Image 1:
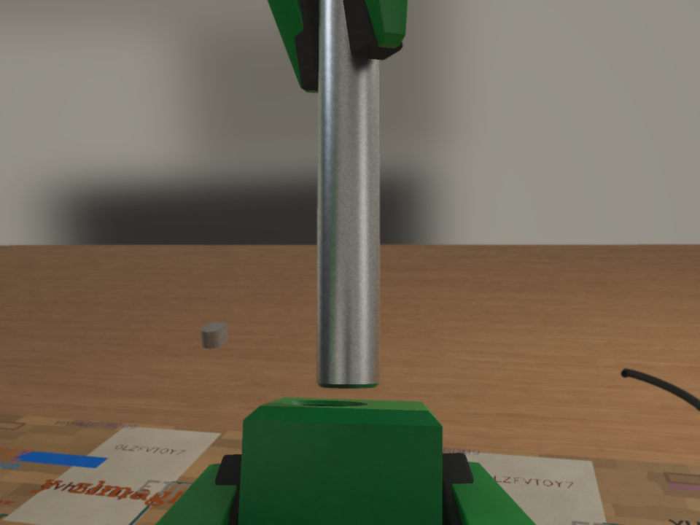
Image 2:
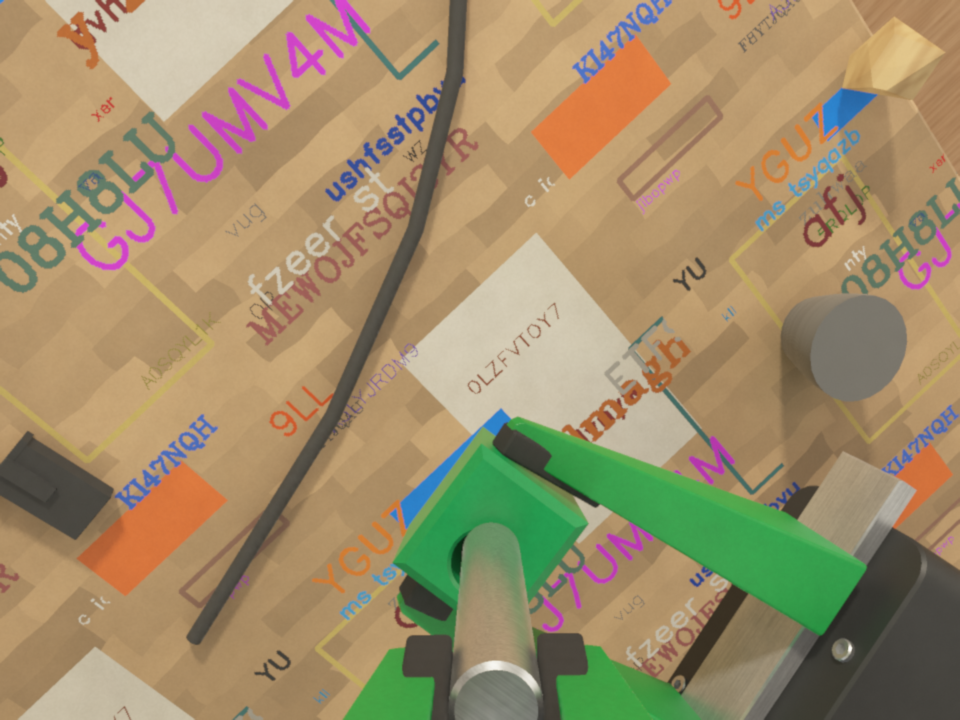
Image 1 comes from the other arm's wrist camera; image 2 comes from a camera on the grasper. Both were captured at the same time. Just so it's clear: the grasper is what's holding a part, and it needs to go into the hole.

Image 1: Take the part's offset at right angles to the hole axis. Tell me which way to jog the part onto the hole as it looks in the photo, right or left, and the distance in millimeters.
Left, 3.6 millimeters
